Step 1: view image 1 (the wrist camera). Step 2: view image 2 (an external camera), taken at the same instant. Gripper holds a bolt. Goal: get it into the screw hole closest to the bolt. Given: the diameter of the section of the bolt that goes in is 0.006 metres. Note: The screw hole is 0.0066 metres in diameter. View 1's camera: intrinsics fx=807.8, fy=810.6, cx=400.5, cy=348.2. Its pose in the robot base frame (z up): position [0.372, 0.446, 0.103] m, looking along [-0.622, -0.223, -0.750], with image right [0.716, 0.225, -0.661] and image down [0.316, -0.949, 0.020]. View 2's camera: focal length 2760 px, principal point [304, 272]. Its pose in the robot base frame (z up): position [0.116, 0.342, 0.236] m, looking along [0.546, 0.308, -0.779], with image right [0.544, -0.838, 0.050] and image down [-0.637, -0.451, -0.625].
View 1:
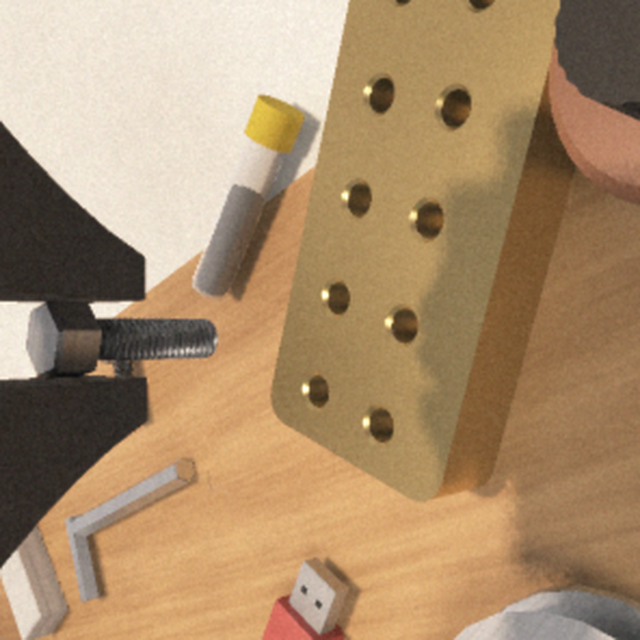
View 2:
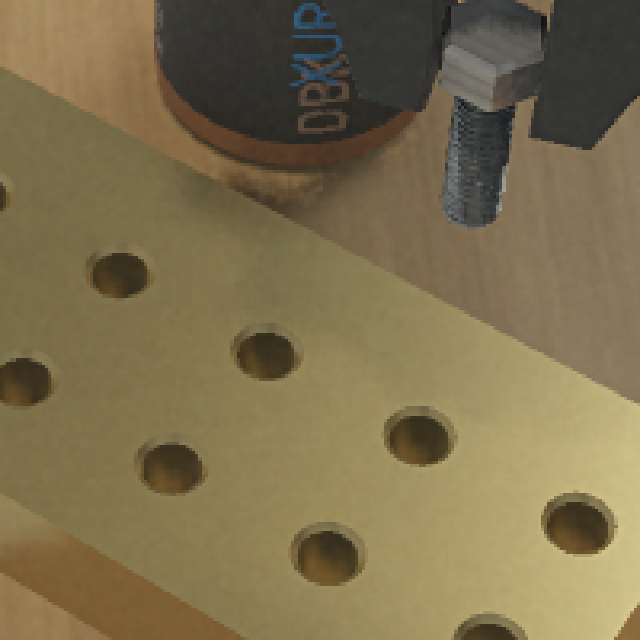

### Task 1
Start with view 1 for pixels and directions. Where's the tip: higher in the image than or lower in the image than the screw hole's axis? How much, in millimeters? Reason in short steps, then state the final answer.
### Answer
Tip at [207, 338], screw hole at [401, 325]
Gap along the axis ≈ 42.0 mm
Pushed straight in, it lands at [393, 336]
Its miss has a component of 10.4 px toward the bottom of the picture
Scale that way ≈ 5.33 px/mm
Offset = 10.4 / 5.33 = 2.0 mm
Answer: lower, 2.0 mm

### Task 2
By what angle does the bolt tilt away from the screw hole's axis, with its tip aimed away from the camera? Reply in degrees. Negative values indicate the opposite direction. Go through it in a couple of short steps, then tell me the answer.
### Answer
If it were straight, the bolt would be seen about 55° from end-on
It's seen about 55° from end-on
Its back end leans 55 - 55 = 0°
Answer: 0

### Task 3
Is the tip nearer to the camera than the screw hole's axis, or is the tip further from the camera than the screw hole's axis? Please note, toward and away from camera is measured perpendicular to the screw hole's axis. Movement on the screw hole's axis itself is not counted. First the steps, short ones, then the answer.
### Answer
View 1: tip at [207, 338], screw hole at [401, 325]
View 2: tip at [470, 207], screw hole at [419, 435]
Let g be the gap along the axis, d the offset away from view 1's camera, and s the offset downward in view 1
s ≈ 1.9 mm
In view 1 it looks 29.2 mm out along the axis: 0.66 g + 0.75 d - 0.01 s = 29.2
In view 2 it looks 22.7 mm out along the axis: 0.58 g - 0.81 d - 0.1 s = 22.7
Solving: g = 42.1 mm, d = 1.9 mm
Answer: further

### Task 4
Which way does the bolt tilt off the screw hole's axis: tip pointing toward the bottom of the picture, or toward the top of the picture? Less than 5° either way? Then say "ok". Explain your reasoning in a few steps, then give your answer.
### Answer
Tip at [207, 338]
20 mm back along its center line: [79, 339]
If it were straight, that would be at [79, 340]
The difference has a component of 0.3 px toward the top of the picture
At about 7.63 px/mm, that's 0.3 / 7.63 = 0.0 mm
Its back end leans asin(0.0 / 20) = 0° that way
Answer: ok
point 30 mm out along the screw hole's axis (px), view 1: [277, 325]
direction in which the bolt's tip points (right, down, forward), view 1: [0.66, -0.02, 0.75]
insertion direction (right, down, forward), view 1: [0.66, -0.02, 0.75]
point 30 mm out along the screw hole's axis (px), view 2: [444, 264]
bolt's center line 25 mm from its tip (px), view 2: [496, 28]
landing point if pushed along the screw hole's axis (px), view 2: [432, 454]
